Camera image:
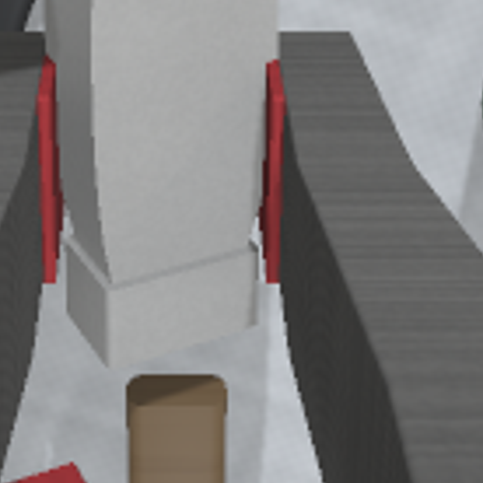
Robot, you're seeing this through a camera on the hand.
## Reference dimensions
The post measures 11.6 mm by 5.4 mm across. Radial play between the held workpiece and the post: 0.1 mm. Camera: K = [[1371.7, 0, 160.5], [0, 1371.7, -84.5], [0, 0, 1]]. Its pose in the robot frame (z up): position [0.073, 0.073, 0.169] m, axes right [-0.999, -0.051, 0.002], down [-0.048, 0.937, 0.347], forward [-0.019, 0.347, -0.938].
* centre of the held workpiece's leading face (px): (161, 320)
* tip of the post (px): (176, 390)
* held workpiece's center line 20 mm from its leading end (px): (161, 159)
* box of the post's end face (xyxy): [126, 374, 226, 405]
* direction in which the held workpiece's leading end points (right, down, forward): [0.00, 0.95, 0.31]
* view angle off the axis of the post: 50.6°
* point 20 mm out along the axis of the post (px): (177, 242)
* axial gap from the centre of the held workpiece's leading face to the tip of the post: 11.6 mm
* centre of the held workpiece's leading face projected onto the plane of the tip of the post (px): (161, 404)

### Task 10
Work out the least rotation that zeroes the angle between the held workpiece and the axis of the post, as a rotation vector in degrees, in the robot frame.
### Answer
[-2, 0, 0]

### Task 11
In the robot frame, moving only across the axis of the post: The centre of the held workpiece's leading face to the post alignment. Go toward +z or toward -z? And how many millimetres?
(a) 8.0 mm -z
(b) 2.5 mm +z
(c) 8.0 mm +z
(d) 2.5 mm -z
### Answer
d

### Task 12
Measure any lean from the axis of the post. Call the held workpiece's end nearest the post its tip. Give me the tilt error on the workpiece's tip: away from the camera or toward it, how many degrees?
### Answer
Toward the camera, 2.2°

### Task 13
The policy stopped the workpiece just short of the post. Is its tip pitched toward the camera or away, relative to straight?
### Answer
Its tip is pitched toward the camera.

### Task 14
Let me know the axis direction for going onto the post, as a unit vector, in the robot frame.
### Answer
[-0.05, 1.00, 0.00]

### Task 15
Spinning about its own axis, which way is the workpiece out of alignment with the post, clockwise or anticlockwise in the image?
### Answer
It's out anticlockwise.

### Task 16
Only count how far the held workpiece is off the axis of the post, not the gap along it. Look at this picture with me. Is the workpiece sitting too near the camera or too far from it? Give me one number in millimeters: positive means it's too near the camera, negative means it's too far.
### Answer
+2.5 mm

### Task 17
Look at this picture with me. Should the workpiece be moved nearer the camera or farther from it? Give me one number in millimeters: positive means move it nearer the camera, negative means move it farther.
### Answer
-2.5 mm

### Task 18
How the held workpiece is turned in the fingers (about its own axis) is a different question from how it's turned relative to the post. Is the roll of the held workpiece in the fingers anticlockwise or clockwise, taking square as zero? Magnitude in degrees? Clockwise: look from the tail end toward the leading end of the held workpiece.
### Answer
anticlockwise, 26.3°

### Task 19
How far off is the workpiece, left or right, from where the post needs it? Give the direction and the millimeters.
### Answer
1.7 mm left

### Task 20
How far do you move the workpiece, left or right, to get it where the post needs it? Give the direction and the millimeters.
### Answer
1.7 mm right

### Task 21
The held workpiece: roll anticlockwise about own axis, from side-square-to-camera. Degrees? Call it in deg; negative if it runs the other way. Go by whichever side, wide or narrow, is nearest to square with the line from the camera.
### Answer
26.2
